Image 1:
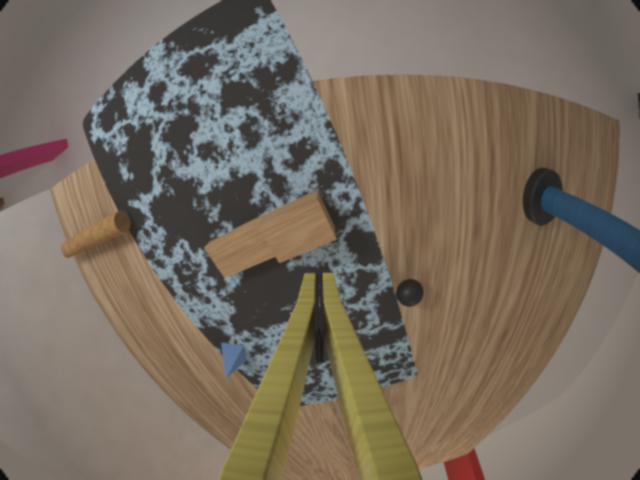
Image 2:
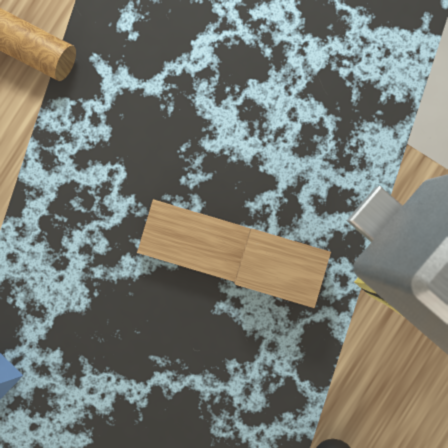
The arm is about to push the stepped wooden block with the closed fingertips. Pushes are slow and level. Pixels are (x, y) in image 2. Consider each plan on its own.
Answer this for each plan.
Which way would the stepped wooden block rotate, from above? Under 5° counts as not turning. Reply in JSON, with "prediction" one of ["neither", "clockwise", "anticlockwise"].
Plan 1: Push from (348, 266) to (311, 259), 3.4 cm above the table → {"prediction": "neither"}
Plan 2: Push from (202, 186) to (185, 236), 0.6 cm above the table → {"prediction": "anticlockwise"}
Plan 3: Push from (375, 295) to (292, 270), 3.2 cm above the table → {"prediction": "neither"}
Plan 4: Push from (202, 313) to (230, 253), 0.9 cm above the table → {"prediction": "clockwise"}
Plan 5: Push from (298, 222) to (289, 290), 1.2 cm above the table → {"prediction": "clockwise"}
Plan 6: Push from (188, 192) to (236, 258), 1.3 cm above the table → {"prediction": "anticlockwise"}
